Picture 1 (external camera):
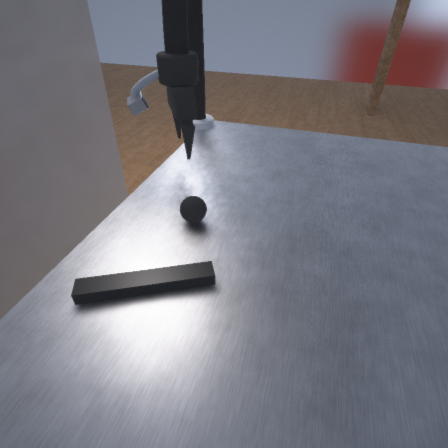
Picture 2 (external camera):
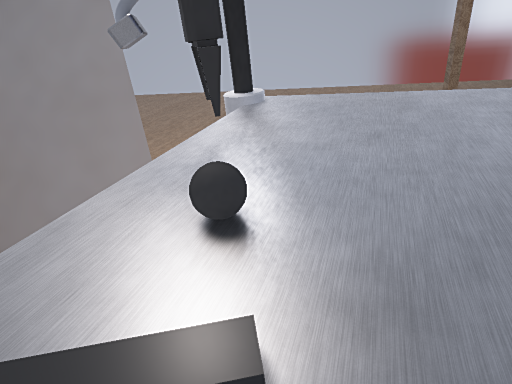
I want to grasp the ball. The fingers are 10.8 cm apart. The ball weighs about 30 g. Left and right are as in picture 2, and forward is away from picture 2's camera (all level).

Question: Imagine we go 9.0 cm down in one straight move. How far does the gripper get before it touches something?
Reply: About 5.1 cm
